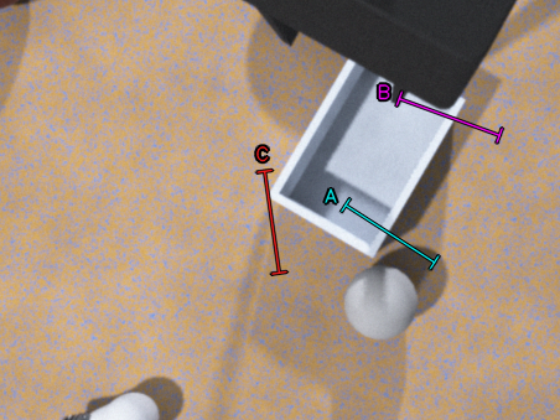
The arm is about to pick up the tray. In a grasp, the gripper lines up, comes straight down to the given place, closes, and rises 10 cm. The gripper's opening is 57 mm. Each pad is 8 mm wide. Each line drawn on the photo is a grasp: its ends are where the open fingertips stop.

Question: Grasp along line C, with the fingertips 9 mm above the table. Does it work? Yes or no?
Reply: No
